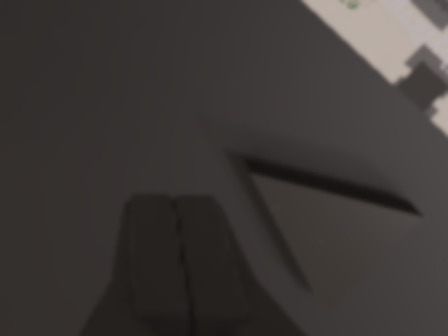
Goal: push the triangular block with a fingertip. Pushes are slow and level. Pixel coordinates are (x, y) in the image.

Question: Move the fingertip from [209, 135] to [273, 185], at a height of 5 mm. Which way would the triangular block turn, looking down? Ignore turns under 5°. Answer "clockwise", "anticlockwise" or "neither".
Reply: neither
